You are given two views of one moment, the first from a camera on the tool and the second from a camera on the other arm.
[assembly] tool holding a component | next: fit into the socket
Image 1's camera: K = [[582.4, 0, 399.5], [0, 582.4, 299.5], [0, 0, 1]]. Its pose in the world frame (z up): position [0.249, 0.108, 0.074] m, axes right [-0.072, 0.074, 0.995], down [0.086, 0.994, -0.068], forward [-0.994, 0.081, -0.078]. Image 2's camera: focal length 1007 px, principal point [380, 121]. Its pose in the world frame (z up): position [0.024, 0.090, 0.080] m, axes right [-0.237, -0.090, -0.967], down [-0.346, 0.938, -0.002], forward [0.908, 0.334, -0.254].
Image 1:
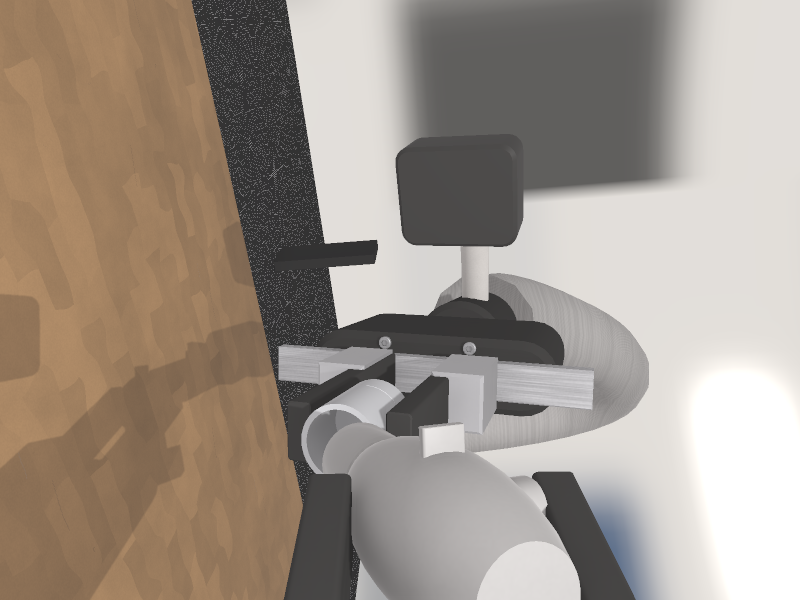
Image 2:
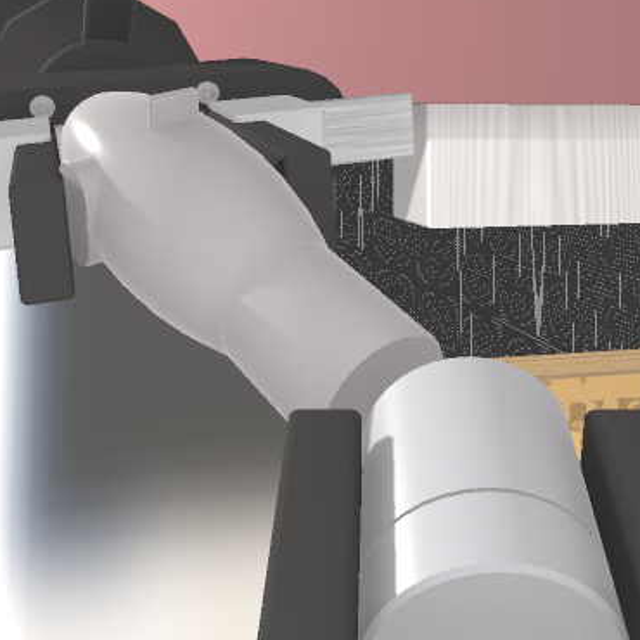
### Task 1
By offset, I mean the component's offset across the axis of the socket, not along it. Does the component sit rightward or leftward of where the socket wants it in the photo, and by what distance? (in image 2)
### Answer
Leftward, 8.3 mm
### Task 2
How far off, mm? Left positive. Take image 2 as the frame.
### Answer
8.3 mm
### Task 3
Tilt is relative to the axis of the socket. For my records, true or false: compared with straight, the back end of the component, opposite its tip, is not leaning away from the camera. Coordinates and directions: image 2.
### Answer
True
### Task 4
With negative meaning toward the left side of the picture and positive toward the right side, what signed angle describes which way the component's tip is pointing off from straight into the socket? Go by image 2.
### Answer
+36.5°
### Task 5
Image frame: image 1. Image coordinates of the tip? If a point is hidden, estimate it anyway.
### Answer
[358, 459]
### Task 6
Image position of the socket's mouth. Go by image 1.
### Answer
[339, 445]
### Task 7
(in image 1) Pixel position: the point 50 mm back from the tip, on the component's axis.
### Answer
[444, 531]
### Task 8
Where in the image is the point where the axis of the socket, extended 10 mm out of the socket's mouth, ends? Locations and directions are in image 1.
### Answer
[322, 459]
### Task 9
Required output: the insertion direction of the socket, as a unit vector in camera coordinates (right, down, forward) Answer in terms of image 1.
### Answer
[0.31, -0.10, 0.95]
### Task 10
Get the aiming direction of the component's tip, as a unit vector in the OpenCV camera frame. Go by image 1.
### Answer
[-0.34, 0.03, 0.94]
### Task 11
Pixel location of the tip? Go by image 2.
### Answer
[385, 403]
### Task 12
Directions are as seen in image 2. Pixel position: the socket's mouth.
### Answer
[466, 446]
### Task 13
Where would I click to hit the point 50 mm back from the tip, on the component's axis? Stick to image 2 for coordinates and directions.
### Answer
[175, 201]
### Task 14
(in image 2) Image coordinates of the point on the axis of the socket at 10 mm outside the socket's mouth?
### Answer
[459, 389]
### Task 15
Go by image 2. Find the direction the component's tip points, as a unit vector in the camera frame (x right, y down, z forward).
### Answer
[0.61, 0.39, -0.69]
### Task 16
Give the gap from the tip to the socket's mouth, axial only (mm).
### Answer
7.4 mm
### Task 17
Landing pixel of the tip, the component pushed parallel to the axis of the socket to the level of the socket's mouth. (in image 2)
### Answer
[385, 446]
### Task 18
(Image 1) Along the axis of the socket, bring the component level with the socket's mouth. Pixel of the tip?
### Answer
[369, 449]
